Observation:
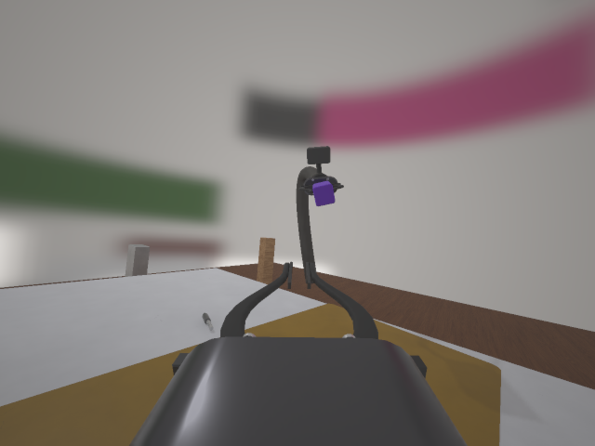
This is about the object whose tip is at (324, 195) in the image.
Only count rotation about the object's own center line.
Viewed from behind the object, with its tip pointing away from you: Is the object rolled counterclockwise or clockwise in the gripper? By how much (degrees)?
clockwise, 9 deg
